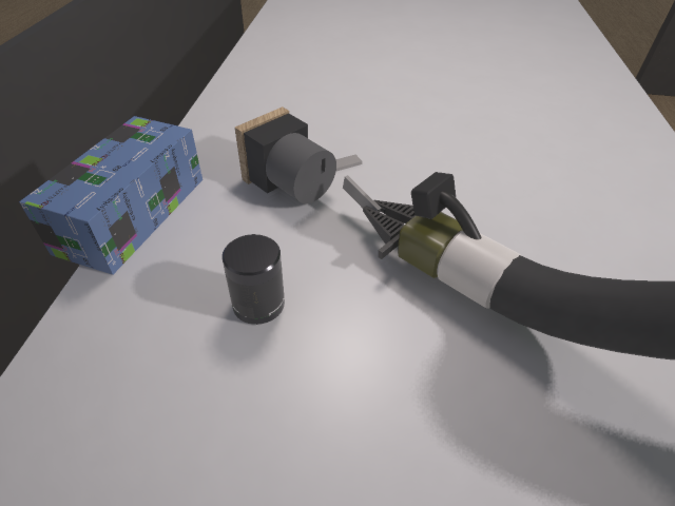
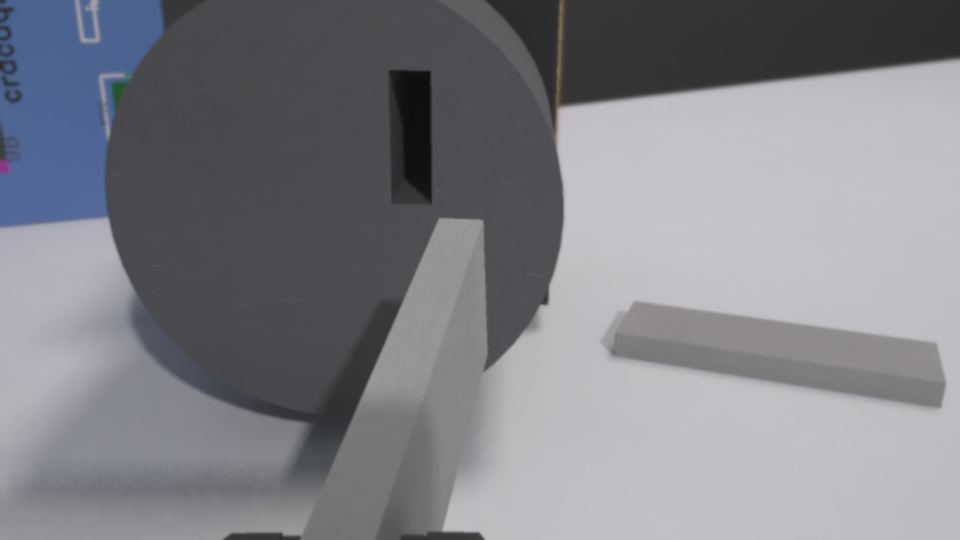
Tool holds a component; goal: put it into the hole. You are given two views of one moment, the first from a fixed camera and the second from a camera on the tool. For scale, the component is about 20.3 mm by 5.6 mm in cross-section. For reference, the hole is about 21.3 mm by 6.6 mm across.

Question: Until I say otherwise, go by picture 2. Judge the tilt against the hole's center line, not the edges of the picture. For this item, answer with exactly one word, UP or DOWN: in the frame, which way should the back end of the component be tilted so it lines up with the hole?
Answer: UP
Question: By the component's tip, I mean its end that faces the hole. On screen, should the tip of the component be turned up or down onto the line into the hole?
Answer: down
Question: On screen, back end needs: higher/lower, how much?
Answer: Higher, 10°
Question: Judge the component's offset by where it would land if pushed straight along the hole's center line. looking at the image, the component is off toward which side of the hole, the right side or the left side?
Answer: the right side
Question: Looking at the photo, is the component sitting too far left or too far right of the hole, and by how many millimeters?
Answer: Too far right, 10.1 mm
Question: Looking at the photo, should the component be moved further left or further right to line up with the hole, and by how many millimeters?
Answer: Further left, 10.1 mm
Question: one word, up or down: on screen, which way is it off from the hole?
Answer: down
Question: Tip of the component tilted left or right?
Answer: Right
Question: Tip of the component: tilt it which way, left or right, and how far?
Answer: 6° to the left
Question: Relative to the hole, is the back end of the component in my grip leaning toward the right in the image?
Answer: No
